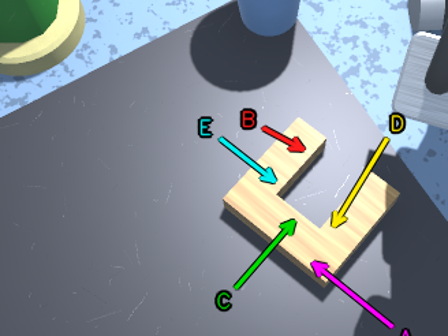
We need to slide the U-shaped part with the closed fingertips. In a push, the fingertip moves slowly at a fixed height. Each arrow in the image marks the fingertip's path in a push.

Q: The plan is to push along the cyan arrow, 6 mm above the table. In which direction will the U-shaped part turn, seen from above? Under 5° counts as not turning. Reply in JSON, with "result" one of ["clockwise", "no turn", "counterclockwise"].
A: {"result": "no turn"}
